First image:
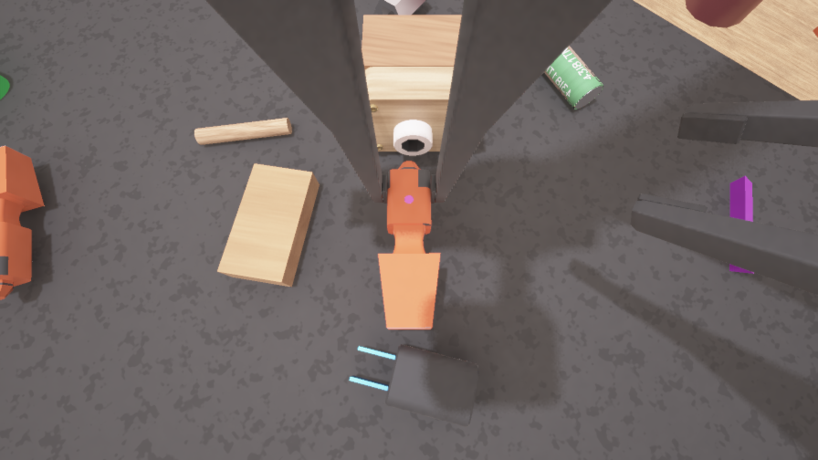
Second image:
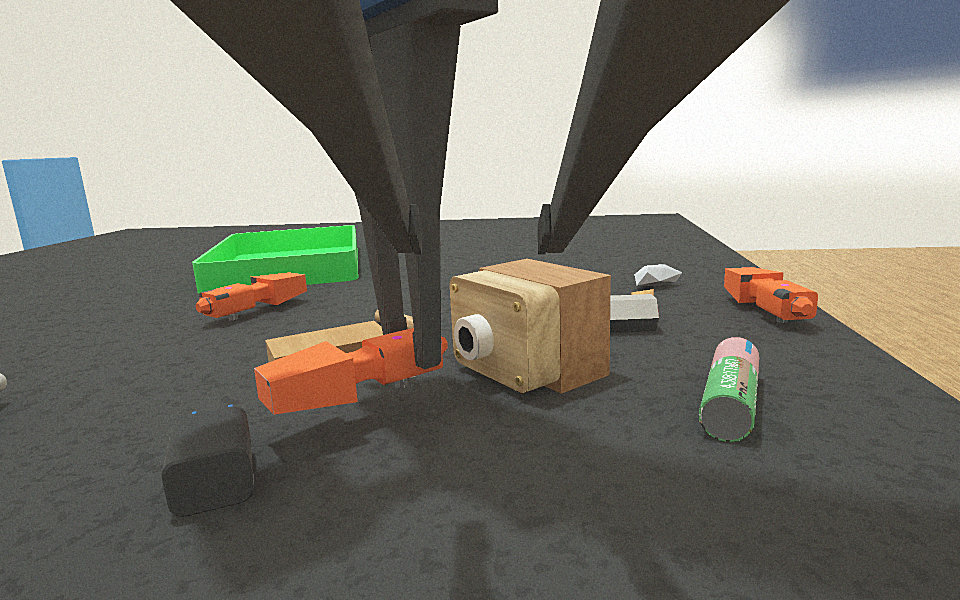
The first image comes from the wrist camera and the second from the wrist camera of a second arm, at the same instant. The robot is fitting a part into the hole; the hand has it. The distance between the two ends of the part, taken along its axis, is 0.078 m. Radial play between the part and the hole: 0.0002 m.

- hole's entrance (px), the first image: (412, 145)
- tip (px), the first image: (408, 163)
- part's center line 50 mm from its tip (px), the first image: (409, 263)
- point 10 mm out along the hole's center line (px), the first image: (413, 163)
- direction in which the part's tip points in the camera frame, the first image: [0.00, -0.95, 0.33]
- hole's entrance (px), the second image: (465, 339)
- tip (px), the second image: (443, 343)
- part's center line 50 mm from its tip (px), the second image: (335, 371)
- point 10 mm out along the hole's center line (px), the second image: (446, 344)
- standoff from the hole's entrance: 10.3 mm
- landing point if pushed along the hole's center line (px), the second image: (463, 338)
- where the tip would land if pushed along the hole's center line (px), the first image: (408, 145)

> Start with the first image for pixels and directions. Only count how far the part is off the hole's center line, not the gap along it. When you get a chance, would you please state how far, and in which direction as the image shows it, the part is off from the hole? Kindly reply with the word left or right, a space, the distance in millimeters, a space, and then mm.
left 2.0 mm

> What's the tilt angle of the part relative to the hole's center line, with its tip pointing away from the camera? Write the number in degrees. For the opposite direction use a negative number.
0.7

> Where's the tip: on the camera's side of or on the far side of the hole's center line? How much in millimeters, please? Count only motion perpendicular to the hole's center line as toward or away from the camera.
camera's side, 0.1 mm

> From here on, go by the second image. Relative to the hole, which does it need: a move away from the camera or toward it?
toward
